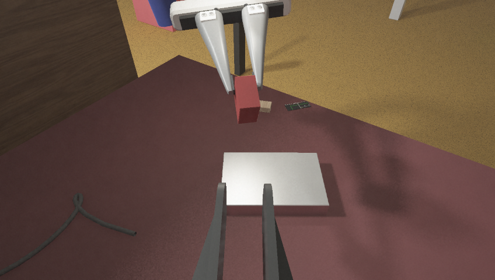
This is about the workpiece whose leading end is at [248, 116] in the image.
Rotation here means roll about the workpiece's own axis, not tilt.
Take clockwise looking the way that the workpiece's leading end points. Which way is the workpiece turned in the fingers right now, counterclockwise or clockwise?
Counterclockwise

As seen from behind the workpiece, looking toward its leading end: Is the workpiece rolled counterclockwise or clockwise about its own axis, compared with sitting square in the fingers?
Counterclockwise

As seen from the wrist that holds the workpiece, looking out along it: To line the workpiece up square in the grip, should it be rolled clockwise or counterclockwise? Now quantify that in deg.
Clockwise, 6.8°
